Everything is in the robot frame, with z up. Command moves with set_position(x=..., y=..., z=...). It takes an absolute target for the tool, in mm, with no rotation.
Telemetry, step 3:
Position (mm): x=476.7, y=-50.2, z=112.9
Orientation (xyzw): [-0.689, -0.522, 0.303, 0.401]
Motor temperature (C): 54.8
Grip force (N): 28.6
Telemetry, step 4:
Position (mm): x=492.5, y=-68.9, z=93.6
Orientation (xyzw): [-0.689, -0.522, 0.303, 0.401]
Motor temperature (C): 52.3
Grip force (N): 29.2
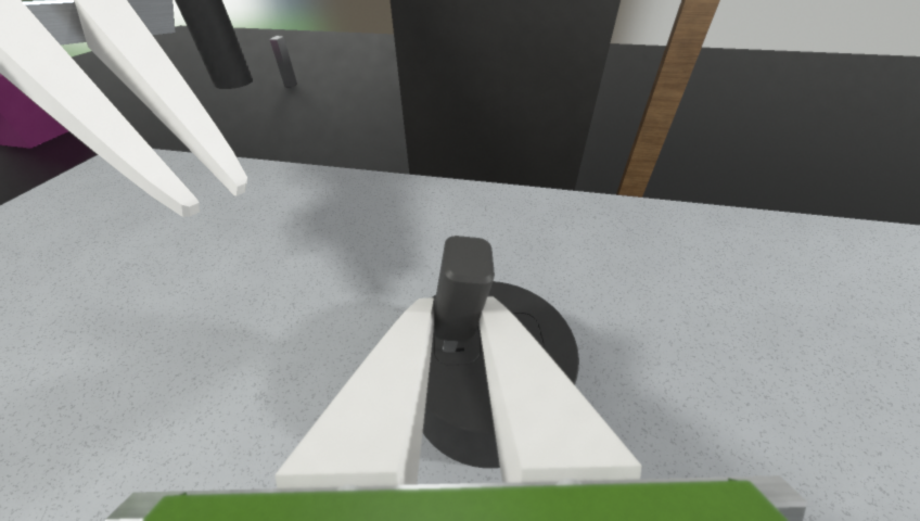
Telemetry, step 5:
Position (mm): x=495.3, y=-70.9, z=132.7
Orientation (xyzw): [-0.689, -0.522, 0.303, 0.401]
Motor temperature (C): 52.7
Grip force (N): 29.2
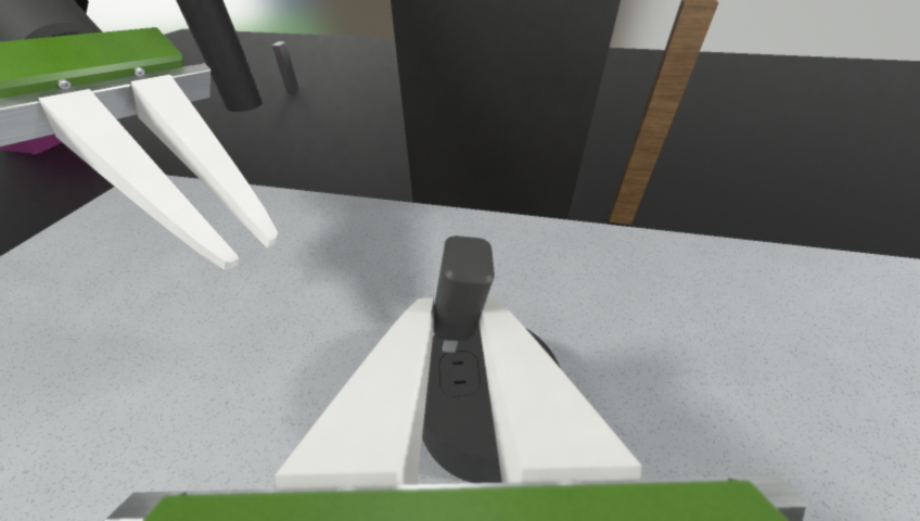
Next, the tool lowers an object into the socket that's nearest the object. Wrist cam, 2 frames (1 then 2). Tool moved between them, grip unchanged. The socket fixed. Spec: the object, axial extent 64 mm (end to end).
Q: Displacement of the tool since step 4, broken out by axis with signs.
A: x=2.8, y=-2.0, z=39.1
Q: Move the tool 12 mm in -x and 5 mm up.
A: set_position(x=483.3, y=-70.9, z=137.7)
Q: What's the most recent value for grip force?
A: 29.2 N
